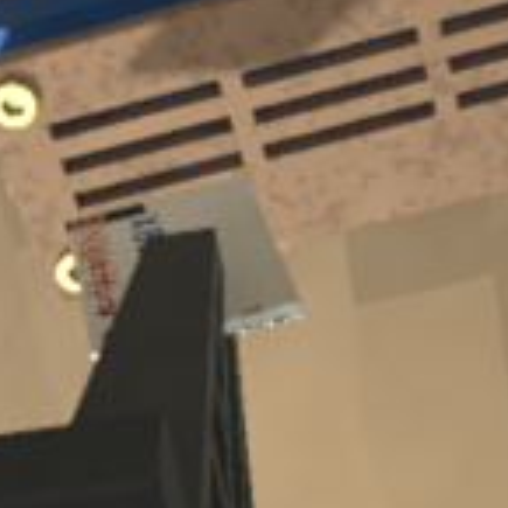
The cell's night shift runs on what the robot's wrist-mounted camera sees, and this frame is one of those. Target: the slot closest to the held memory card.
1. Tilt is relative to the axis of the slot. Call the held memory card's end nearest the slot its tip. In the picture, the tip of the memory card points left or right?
left
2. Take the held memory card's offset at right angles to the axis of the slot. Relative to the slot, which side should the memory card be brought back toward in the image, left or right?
Left
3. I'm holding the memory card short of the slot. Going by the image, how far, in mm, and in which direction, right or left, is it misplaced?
1.6 mm, right
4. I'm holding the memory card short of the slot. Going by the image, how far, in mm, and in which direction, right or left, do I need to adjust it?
1.6 mm, left
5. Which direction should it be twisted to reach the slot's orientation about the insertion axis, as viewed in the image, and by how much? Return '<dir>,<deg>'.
counterclockwise,6
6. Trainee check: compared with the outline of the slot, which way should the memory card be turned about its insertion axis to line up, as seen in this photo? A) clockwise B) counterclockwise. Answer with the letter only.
B
